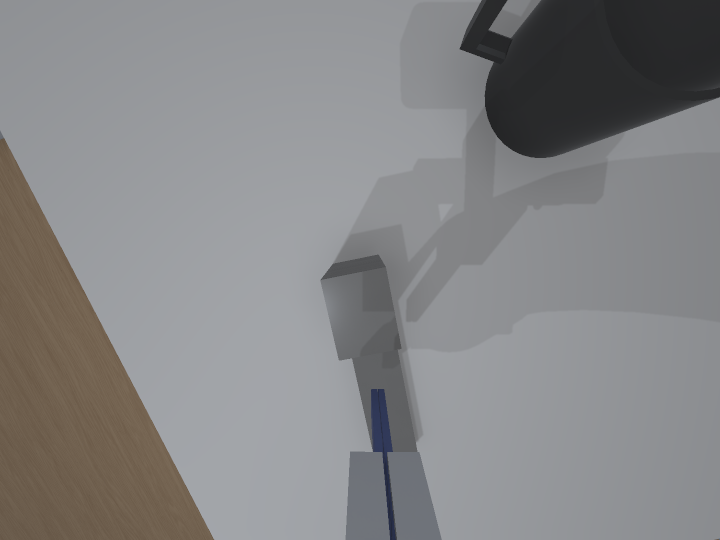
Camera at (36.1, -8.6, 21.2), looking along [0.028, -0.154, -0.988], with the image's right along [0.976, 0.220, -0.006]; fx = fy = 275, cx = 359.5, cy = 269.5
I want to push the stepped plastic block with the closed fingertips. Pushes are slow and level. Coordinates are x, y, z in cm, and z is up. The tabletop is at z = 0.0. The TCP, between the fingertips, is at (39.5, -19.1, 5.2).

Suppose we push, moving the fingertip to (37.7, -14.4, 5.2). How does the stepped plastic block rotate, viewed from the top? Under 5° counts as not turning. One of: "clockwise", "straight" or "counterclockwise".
straight

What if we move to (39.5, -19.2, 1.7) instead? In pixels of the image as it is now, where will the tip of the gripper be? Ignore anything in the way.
(374, 372)

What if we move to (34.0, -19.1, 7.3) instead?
(283, 403)

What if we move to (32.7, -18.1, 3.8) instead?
(281, 354)

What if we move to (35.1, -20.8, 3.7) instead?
(309, 395)

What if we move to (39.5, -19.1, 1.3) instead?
(374, 369)

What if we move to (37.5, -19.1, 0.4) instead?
(350, 358)

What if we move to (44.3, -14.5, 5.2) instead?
(470, 350)
